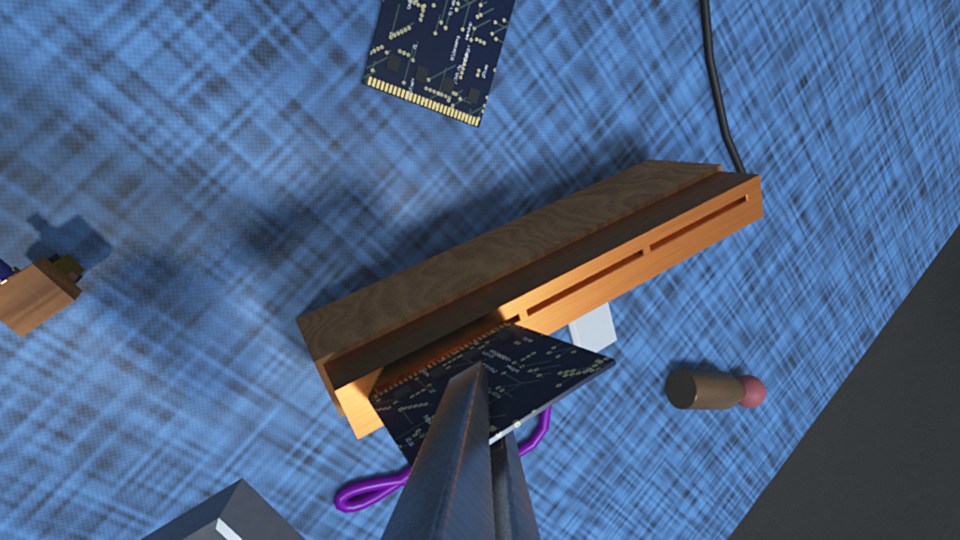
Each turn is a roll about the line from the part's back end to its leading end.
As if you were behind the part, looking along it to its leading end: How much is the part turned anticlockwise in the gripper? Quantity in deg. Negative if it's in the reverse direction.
-13
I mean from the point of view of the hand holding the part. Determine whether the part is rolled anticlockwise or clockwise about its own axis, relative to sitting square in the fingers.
clockwise
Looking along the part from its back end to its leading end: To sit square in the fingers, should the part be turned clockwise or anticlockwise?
anticlockwise
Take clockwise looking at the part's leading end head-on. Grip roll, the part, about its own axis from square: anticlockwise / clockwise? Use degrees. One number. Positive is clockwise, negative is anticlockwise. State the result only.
-13
